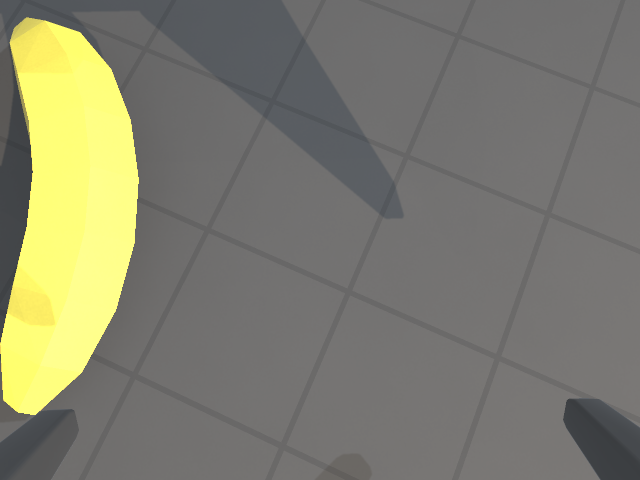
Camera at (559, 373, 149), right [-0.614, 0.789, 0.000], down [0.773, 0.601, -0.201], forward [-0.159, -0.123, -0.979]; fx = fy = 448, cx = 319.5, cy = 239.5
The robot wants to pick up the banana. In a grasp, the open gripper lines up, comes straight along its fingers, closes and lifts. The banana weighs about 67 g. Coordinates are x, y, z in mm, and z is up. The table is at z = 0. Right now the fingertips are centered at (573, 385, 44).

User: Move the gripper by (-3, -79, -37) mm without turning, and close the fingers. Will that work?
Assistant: Yes
